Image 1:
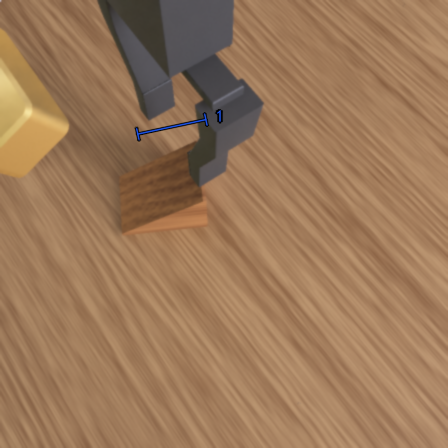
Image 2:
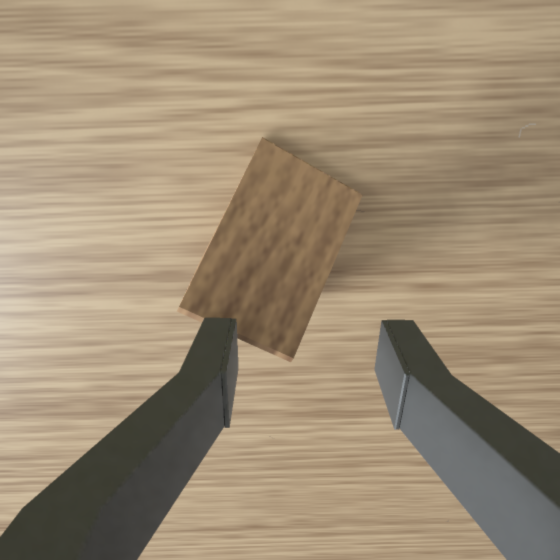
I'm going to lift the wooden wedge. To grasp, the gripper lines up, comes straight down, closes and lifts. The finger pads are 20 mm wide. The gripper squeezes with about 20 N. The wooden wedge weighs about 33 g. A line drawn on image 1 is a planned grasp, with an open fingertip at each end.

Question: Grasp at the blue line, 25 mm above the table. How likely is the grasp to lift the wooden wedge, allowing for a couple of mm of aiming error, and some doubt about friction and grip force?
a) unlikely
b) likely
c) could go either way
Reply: a
